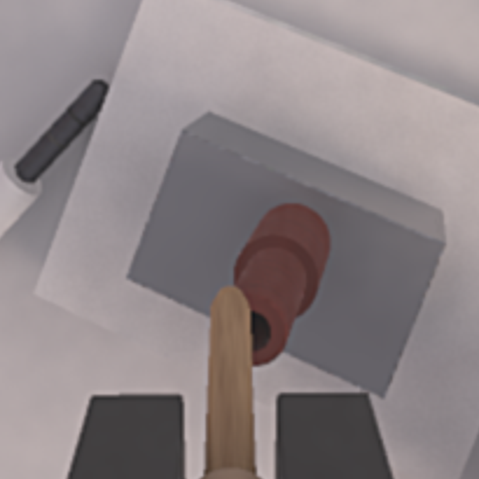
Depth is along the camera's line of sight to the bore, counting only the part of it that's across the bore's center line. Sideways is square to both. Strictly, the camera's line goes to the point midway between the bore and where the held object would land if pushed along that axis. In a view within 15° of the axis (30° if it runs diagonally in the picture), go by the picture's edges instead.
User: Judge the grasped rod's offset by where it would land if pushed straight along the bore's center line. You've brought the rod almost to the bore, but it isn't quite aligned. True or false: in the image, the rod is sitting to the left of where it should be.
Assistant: True
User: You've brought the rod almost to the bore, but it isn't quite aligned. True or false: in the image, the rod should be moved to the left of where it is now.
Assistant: False
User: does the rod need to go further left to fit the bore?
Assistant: no
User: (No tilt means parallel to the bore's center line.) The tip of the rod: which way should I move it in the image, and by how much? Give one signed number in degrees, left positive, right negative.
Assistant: -14°
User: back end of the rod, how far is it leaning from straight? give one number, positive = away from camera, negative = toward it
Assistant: +2°
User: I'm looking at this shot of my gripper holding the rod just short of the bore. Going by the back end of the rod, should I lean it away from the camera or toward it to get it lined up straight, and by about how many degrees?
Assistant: Toward the camera, 2°
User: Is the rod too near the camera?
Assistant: Yes
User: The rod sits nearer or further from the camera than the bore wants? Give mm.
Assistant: Nearer, 6.2 mm.
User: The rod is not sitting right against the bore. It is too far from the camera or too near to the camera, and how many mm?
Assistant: Too near to the camera, by 6.2 mm.
